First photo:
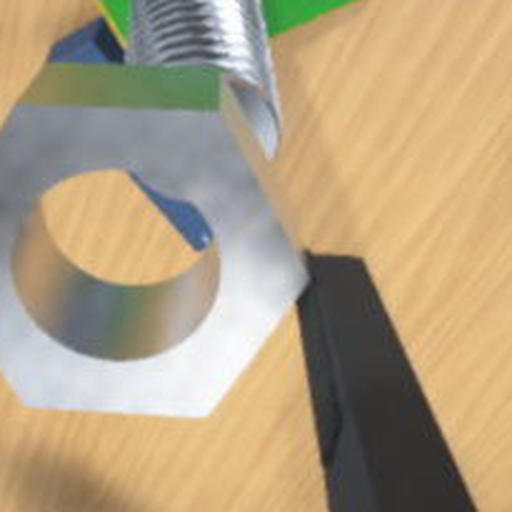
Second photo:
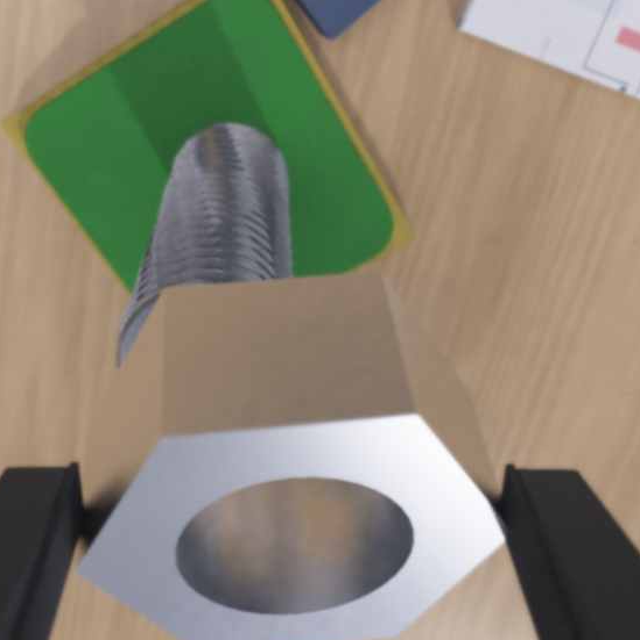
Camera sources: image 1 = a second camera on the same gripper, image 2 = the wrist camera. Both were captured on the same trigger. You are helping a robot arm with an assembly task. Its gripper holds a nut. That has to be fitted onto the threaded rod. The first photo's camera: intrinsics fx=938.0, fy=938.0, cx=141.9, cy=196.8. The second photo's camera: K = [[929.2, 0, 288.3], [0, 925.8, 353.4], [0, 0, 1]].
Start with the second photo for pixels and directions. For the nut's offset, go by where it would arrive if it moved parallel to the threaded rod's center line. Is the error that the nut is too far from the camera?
No
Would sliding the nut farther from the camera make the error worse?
No
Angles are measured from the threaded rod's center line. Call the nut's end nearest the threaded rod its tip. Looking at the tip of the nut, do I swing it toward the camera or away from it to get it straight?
Away
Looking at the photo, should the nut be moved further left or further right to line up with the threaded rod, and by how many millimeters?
Further left, 10 mm
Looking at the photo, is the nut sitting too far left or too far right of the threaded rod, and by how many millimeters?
Too far right, 10 mm
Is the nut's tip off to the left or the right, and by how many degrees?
The left, 5.5°
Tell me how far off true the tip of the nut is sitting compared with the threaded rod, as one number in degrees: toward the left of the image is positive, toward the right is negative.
5.5°
